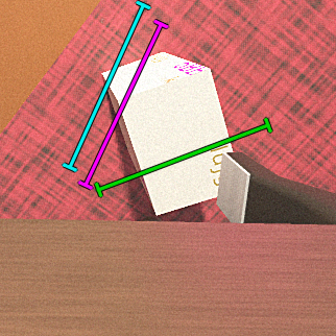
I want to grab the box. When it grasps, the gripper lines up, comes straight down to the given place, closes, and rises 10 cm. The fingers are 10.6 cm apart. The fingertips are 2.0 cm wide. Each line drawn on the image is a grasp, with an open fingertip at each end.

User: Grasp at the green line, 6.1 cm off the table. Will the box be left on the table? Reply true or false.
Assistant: false
